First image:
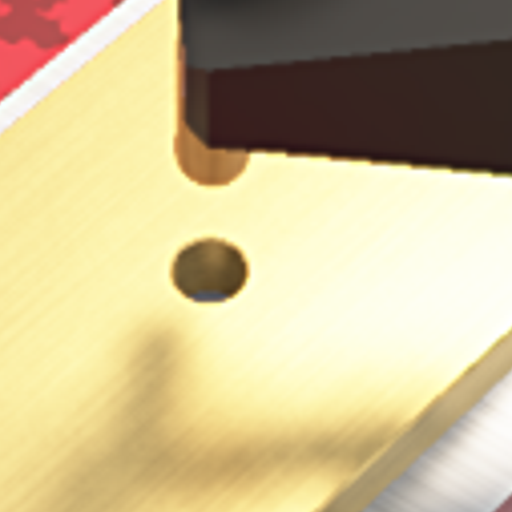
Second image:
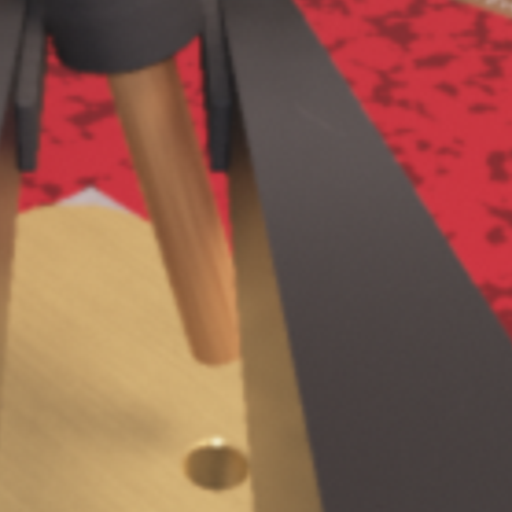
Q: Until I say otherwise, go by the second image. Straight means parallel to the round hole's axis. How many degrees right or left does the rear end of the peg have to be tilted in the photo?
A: 14.8° right.
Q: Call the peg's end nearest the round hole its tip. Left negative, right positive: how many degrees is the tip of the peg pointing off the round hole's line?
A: 14.8°
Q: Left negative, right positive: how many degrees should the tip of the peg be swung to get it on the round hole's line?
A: -14.8°
